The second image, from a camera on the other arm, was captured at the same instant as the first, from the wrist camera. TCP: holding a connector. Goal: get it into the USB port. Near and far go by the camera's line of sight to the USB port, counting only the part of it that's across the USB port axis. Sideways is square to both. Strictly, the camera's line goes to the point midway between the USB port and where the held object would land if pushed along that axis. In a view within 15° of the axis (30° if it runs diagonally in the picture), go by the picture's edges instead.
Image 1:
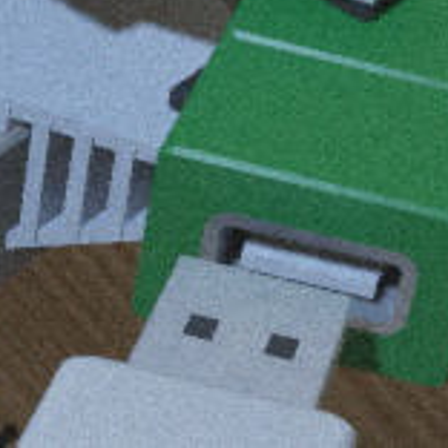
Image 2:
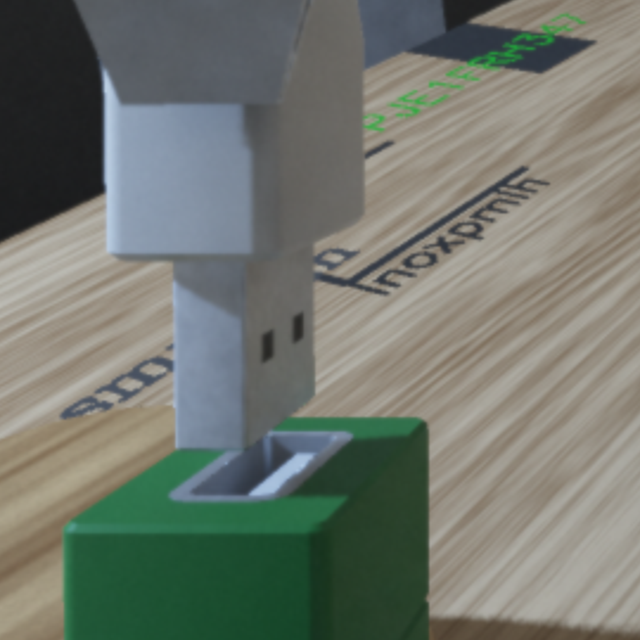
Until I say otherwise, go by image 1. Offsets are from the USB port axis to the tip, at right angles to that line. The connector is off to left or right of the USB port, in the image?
Left
